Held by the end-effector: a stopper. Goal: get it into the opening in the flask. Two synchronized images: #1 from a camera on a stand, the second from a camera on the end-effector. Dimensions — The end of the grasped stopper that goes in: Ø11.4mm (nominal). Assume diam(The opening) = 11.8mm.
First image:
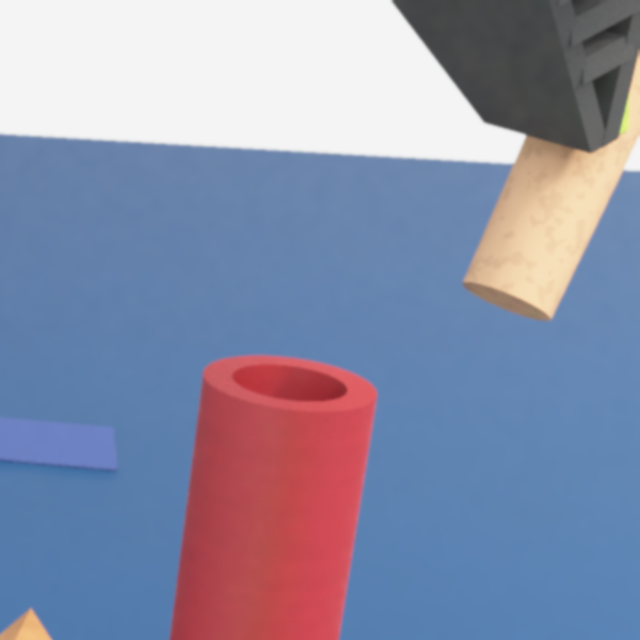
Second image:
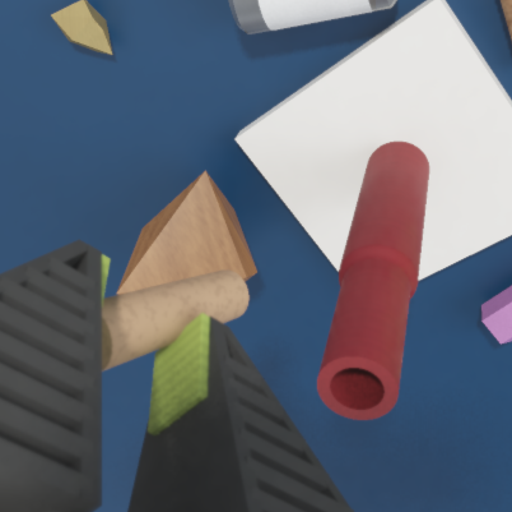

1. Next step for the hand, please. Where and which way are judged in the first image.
Swing the stopper's rear end 15 degrees left and 24 degrees to the near side, pivoting on its leading end. Move the stopper 21 mm left and 29 mm to the near side. Then slide it straight in.
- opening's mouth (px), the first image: (289, 382)
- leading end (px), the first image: (506, 301)
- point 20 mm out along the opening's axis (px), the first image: (316, 191)
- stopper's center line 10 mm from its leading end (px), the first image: (543, 220)
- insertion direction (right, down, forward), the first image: [-0.08, 0.94, 0.34]
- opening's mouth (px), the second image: (356, 389)
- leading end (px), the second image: (228, 294)
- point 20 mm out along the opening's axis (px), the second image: (345, 452)
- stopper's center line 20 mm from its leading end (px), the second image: (166, 313)
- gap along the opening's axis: 4 mm
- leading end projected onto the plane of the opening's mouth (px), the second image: (232, 284)
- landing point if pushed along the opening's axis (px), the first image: (500, 335)
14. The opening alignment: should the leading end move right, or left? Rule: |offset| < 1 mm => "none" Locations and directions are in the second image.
right
